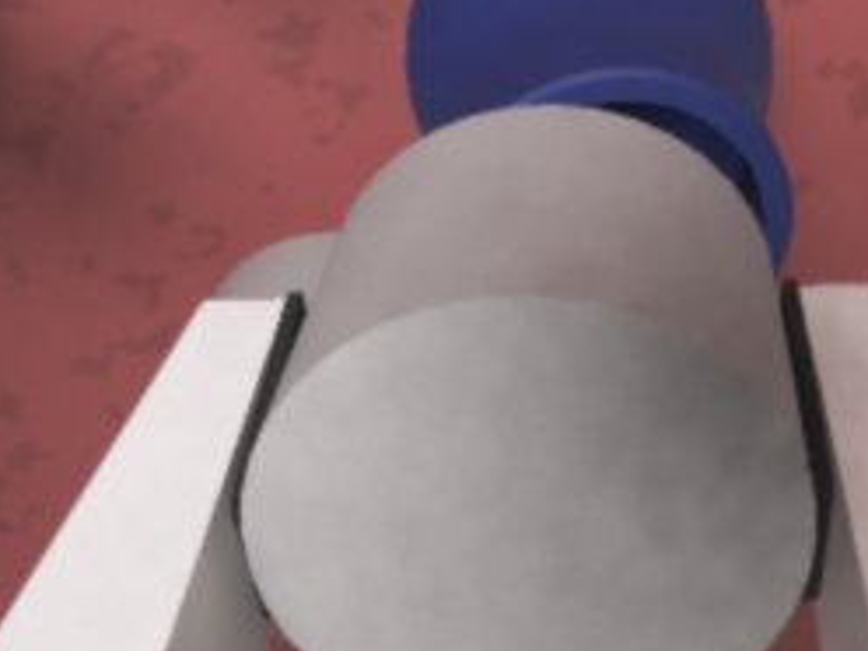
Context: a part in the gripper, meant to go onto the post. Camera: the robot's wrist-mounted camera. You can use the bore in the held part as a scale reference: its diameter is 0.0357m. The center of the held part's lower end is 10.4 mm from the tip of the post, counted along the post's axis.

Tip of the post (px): (620, 233)
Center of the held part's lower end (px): (553, 301)
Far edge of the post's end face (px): (634, 373)
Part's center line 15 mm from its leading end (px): (541, 423)
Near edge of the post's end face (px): (604, 79)
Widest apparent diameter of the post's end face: 344 px
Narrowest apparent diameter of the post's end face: 294 px
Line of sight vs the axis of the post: 33°
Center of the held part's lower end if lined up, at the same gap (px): (630, 297)
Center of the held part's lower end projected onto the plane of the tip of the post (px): (549, 236)
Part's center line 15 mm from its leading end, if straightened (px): (560, 420)
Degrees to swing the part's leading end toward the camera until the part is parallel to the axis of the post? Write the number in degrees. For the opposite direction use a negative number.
0
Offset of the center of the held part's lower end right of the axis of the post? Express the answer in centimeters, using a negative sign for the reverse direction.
-0.69
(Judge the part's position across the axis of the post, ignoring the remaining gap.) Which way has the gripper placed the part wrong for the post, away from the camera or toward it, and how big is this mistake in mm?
Toward the camera, 0.7 mm.
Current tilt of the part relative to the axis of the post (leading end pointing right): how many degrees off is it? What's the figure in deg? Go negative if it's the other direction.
6
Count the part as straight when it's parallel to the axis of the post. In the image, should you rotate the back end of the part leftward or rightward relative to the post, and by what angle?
Rightward, 6°
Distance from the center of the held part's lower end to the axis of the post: 0.70 cm
